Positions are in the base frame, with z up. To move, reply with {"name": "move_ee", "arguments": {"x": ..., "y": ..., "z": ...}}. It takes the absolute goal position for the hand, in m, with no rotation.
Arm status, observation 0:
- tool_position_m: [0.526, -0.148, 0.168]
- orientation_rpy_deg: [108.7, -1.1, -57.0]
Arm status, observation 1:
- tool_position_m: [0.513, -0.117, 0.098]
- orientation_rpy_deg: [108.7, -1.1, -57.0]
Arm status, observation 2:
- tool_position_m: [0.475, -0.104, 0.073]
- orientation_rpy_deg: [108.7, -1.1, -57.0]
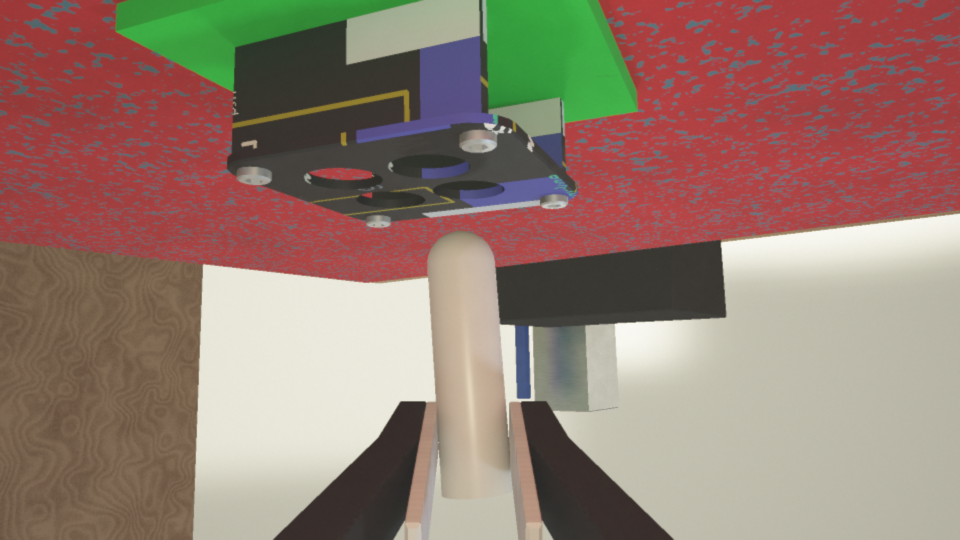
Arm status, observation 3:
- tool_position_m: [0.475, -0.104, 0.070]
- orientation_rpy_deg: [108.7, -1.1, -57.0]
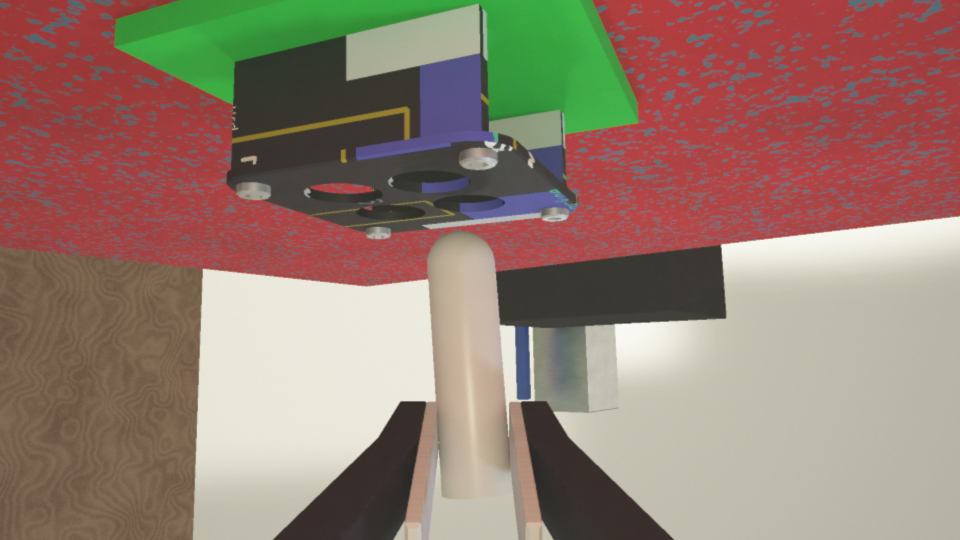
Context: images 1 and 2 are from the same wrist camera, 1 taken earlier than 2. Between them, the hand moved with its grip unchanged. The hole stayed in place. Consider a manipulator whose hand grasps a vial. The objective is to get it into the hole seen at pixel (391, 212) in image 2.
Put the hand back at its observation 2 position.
{"name": "move_ee", "arguments": {"x": 0.475, "y": -0.104, "z": 0.073}}
